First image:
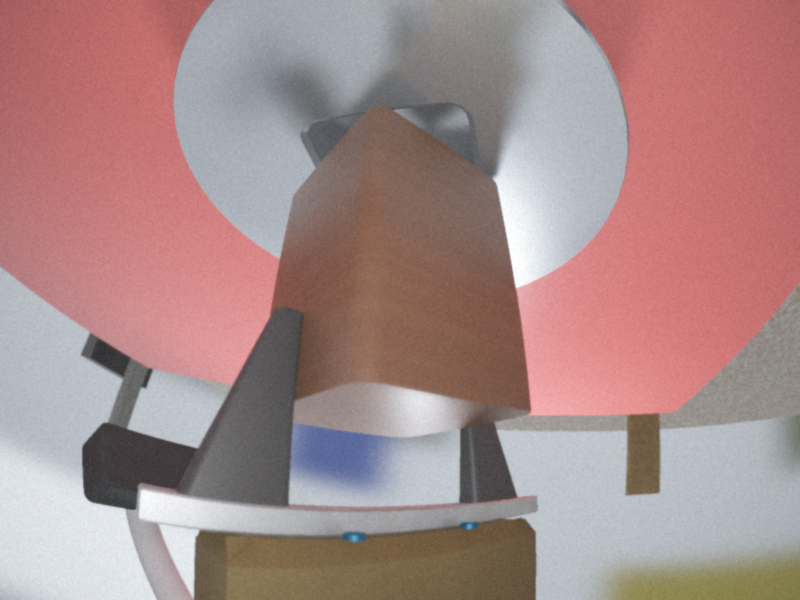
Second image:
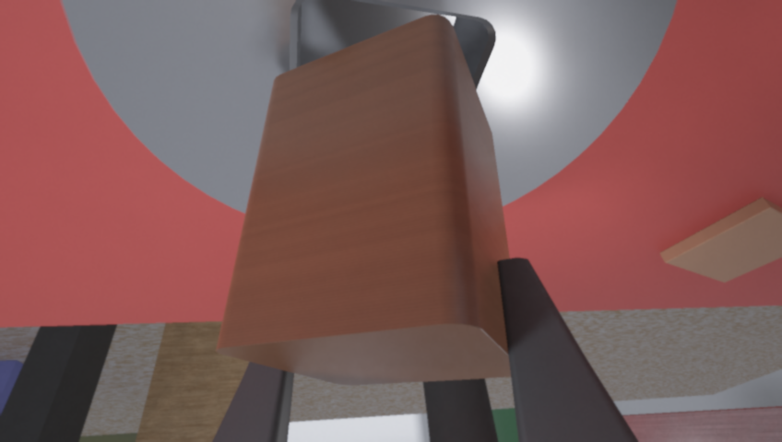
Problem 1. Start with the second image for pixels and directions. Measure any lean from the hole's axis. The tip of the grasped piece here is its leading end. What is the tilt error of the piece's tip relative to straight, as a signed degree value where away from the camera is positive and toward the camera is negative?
-7°
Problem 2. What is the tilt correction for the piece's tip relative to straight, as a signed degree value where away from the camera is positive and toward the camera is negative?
+7°
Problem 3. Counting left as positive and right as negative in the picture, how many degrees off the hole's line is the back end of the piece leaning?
6°
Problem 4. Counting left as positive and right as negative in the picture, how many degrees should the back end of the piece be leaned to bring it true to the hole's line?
-6°
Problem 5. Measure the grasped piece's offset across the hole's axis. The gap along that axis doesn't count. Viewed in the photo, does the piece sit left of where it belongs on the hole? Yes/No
No
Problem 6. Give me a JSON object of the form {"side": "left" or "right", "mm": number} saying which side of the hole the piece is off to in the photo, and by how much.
{"side": "right", "mm": 1.5}
